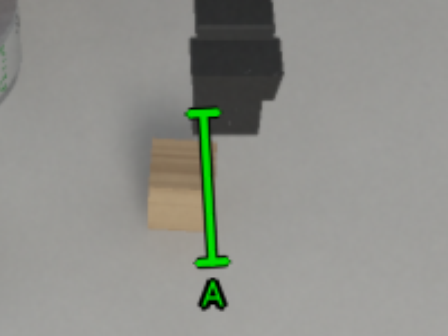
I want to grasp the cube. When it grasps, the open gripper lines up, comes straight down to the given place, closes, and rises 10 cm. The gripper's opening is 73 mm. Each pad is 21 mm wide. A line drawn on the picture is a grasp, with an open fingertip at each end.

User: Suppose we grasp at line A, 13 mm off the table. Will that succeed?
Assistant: Yes.
